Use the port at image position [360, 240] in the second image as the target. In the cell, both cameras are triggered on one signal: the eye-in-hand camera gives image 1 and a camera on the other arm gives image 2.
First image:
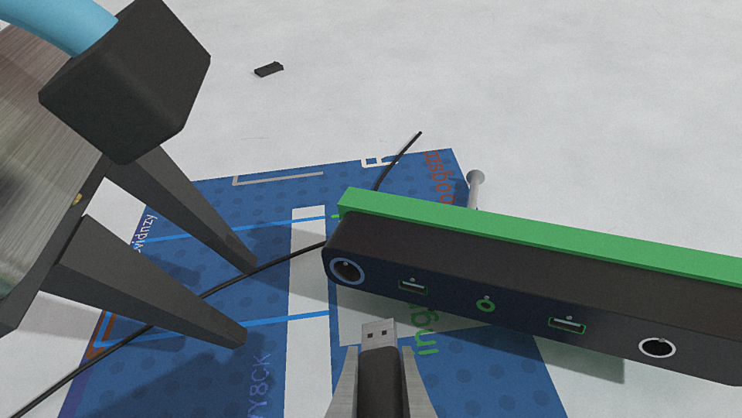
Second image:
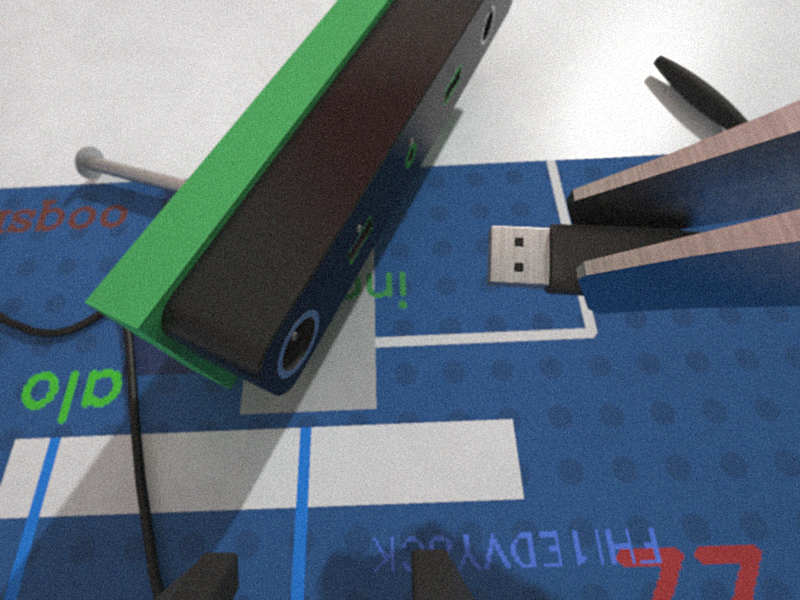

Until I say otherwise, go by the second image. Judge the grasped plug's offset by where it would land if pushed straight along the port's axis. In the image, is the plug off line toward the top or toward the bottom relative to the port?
Toward the top

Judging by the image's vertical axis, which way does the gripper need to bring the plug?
Down

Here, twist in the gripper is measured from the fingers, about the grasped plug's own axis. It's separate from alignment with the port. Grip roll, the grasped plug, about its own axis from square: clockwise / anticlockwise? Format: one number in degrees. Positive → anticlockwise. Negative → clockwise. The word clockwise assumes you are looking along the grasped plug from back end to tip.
+20

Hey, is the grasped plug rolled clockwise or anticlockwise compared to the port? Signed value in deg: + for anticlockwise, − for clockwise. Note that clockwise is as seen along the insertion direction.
+15

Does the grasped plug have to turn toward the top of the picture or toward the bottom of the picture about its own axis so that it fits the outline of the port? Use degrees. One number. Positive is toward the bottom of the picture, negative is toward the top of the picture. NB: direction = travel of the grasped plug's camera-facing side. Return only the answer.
-15

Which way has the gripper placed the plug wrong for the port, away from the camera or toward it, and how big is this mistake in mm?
Toward the camera, 16.2 mm.

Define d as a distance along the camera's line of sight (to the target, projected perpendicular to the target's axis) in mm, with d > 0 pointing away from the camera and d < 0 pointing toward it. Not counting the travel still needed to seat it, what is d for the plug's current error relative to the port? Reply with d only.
-16.2

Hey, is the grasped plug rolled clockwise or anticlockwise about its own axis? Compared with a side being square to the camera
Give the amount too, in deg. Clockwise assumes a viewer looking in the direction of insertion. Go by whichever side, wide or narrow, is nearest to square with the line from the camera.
16° clockwise

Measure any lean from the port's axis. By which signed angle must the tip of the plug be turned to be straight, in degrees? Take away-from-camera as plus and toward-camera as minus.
+11°

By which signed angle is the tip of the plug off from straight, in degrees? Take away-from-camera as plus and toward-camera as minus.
-11°

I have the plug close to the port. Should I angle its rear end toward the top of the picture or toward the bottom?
Bottom

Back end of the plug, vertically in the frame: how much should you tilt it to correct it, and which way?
18°, down
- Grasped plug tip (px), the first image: (379, 324)
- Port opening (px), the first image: (412, 287)
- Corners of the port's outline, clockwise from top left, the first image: (398, 280), (426, 287), (426, 294), (399, 287)
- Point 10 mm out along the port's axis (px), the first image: (405, 305)
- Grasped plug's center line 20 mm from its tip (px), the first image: (379, 375)
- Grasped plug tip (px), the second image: (488, 256)
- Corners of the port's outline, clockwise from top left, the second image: (370, 216), (372, 227), (350, 264), (348, 254)
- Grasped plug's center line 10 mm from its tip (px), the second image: (537, 258)
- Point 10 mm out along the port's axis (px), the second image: (395, 253)
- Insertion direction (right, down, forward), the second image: [-0.90, -0.37, 0.22]
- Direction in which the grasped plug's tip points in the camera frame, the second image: [-1.00, -0.05, 0.07]
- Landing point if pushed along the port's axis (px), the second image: (349, 203)
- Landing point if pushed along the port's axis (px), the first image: (407, 259)
